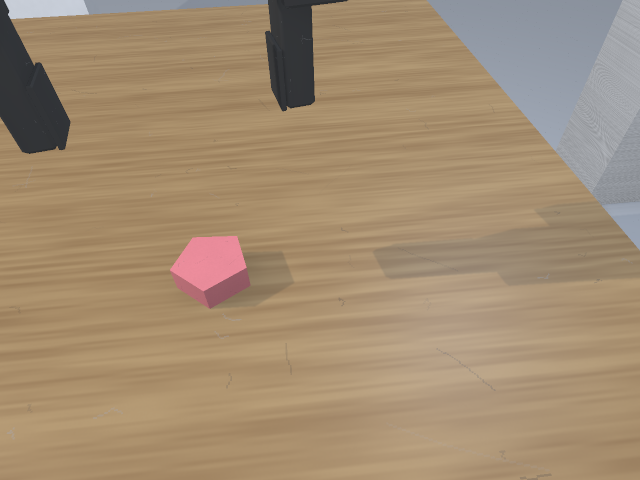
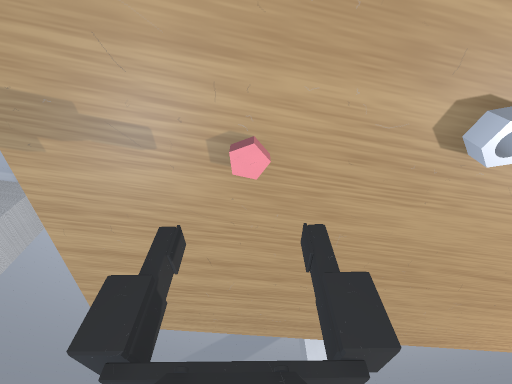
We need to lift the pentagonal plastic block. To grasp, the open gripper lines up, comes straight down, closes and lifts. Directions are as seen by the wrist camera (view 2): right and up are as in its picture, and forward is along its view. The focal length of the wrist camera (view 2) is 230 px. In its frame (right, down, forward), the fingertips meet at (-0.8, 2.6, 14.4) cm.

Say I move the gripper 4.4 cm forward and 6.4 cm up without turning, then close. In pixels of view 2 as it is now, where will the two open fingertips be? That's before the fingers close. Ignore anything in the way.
(200, 146) and (291, 145)

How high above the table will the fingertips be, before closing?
0.3 cm

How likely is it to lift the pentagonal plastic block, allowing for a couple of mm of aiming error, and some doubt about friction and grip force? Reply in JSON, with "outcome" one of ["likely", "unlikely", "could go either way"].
{"outcome": "likely"}

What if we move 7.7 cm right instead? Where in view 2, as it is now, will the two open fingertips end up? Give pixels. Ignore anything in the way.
(306, 234) and (424, 232)

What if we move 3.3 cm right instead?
(236, 234) and (355, 232)

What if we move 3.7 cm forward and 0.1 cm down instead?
(198, 227) and (292, 225)

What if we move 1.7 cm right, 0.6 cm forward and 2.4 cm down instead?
(213, 270) and (326, 268)

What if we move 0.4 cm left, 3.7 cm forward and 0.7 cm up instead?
(192, 217) and (286, 215)

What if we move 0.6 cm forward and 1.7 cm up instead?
(186, 207) and (299, 205)

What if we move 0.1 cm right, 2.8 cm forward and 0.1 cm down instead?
(196, 228) and (295, 227)
